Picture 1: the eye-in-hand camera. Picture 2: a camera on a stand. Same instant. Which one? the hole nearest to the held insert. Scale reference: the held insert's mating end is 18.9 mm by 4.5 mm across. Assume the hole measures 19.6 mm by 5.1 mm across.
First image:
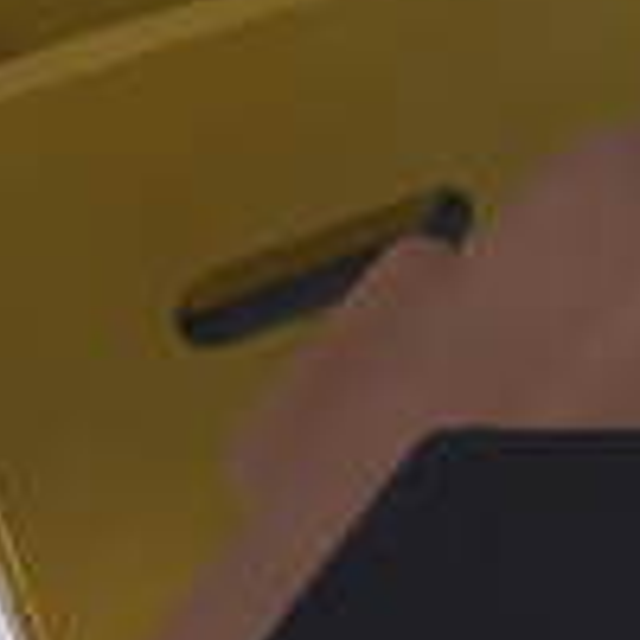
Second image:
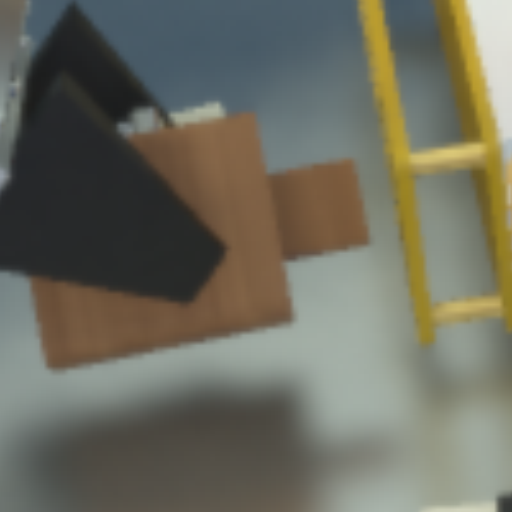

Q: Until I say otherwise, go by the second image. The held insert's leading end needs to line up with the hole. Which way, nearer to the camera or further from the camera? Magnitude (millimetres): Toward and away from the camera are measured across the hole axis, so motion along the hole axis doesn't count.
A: Further, 1.9 mm

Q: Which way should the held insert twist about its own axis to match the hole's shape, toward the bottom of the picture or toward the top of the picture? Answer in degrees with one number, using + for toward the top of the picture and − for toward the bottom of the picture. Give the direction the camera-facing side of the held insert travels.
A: -38

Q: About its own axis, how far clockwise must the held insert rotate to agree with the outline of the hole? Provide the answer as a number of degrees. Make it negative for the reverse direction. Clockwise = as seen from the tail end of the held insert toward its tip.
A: 38

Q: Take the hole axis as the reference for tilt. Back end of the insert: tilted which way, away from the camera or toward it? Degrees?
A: Toward the camera, 2°

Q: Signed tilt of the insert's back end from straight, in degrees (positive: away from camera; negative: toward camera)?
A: -2°

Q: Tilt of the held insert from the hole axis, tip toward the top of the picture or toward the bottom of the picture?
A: Up

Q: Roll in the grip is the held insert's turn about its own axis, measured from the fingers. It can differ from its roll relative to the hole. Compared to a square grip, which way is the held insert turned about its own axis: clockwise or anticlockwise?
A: Anticlockwise
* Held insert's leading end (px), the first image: (331, 356)
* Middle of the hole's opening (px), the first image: (329, 267)
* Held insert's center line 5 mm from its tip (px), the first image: (370, 405)
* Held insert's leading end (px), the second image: (362, 201)
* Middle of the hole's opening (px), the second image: (398, 208)
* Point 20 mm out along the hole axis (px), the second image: (303, 223)
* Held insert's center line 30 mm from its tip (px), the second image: (218, 229)
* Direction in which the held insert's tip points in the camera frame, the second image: [0.96, -0.18, 0.22]
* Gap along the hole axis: 7.3 mm
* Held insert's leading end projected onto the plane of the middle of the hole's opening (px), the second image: (397, 195)
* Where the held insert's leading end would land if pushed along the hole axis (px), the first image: (280, 284)
